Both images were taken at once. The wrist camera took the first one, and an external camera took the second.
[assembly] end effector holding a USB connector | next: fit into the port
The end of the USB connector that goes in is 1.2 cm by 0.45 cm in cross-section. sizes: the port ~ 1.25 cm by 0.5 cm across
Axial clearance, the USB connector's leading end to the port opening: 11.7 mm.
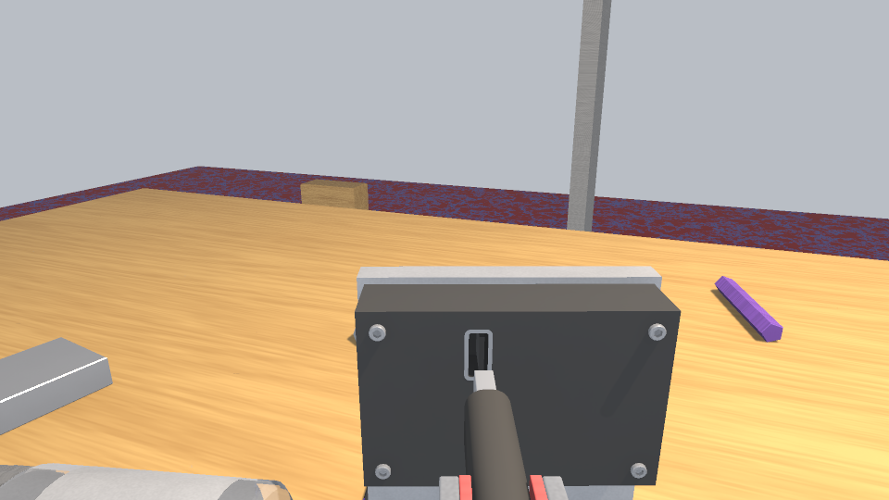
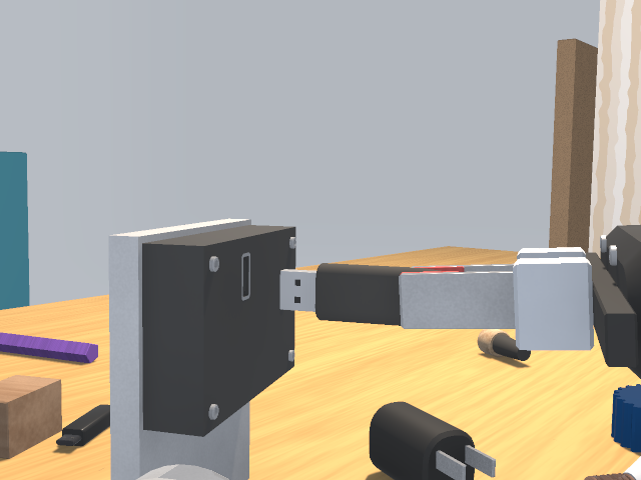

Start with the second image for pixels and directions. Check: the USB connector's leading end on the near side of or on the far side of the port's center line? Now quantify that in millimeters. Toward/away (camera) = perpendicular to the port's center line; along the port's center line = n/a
Far side, 1.0 mm
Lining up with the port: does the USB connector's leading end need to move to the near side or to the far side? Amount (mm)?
Near side, 1.0 mm
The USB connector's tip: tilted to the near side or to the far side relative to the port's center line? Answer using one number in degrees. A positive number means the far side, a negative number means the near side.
0
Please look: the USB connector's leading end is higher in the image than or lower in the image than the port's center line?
Lower
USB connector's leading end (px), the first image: [482, 392]
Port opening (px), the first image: [478, 355]
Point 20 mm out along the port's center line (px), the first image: [484, 399]
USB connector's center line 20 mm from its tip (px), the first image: [490, 445]
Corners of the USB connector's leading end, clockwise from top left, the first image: [473, 369], [493, 369], [491, 413], [473, 413]
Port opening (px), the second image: [246, 276]
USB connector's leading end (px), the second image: [282, 289]
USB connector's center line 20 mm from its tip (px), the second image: [345, 292]
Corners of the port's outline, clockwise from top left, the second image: [243, 257], [249, 255], [248, 295], [242, 297]
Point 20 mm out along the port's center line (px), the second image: [307, 279]
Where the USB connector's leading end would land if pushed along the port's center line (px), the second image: [246, 287]
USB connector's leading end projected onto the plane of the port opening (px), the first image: [479, 367]
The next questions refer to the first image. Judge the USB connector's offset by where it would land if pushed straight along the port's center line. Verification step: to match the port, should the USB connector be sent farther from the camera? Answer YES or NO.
NO
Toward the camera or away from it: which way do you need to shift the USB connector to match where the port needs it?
Toward
